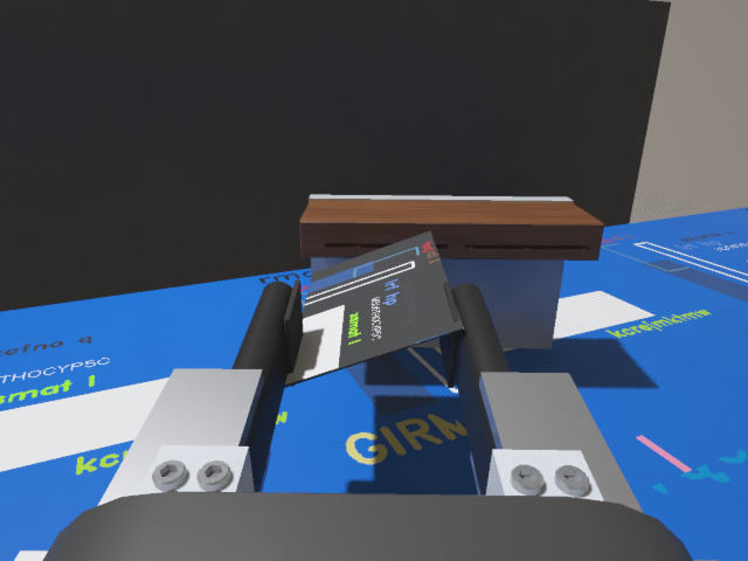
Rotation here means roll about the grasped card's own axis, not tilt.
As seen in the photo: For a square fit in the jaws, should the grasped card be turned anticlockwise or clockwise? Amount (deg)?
Clockwise, 21°
